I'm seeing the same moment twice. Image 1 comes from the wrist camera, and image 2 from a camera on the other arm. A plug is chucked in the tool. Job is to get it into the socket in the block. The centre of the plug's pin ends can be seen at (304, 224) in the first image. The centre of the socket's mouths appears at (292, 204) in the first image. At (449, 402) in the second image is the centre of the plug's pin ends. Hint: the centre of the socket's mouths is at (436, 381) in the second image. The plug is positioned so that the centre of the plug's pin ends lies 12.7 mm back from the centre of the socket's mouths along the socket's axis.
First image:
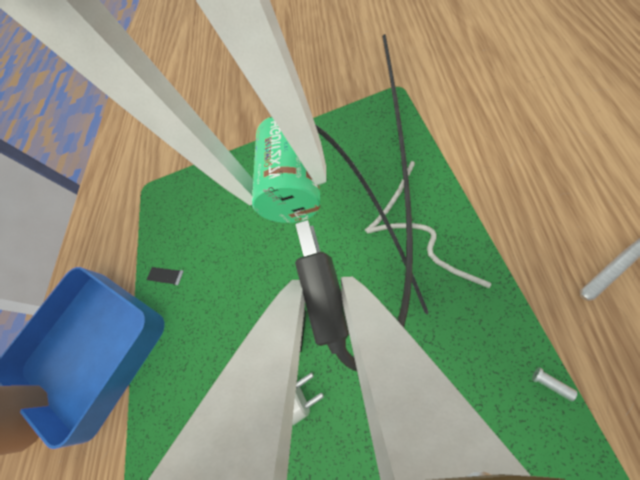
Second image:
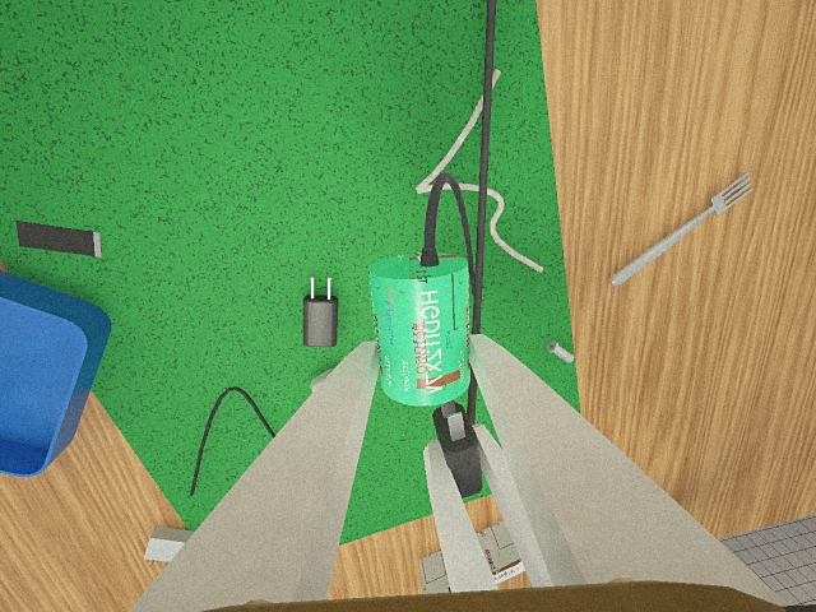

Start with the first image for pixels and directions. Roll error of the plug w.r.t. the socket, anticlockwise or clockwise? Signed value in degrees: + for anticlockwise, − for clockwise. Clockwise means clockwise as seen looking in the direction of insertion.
-11

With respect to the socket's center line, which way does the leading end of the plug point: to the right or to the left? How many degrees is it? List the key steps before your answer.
Leading end at (304, 224)
50 mm back along its center line: (330, 321)
If it were straight, that would be at (307, 323)
The difference has a component of 24.5 px to the right
At about 2.15 px/mm, that's 24.5 / 2.15 = 11.4 mm
Its back end leans asin(11.4 / 50) = 13° that way, so its leading end points to the left
=> Left, 13 degrees

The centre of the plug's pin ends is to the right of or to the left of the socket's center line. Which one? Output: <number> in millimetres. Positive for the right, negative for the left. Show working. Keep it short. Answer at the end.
Leading end at (304, 224), socket at (292, 204)
Gap along the axis ≈ 12.7 mm
Pushed straight in, it lands at (304, 203)
Its miss has a component of 11.2 px to the right
Scale that way ≈ 1.87 px/mm
Offset = 11.2 / 1.87 = 6.0 mm
=> 6.0

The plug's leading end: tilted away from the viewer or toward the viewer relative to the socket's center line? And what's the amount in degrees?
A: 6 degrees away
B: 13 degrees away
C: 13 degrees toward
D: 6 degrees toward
C
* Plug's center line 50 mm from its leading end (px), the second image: (460, 463)
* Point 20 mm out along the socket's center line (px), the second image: (438, 421)
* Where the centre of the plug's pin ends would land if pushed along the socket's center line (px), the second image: (448, 377)

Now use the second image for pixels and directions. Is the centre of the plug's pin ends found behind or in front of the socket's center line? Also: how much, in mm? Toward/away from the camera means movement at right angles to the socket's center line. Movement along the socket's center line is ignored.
Behind, 2.9 mm

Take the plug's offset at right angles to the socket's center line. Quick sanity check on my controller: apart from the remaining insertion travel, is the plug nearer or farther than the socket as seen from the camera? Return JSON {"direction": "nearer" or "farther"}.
{"direction": "farther"}

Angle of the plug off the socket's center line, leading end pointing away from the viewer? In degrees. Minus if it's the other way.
-18

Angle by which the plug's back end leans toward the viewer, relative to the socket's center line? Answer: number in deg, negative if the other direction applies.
-18
